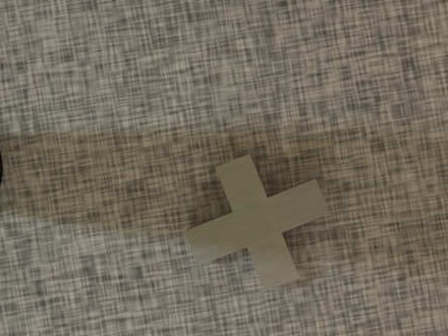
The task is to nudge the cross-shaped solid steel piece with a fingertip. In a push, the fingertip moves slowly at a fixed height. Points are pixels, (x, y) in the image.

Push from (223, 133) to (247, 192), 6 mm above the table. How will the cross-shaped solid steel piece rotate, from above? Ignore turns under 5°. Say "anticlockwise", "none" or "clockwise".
none
